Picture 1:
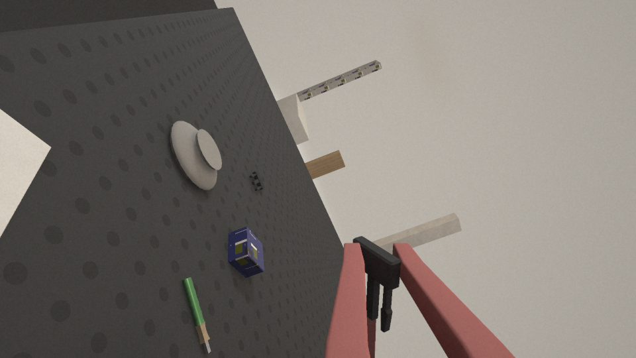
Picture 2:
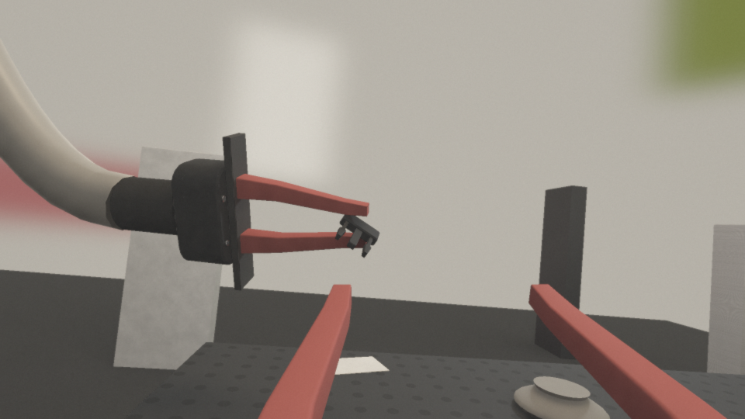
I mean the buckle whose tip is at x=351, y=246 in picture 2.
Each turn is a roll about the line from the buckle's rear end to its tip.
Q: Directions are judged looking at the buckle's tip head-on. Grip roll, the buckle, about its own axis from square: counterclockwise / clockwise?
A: Clockwise
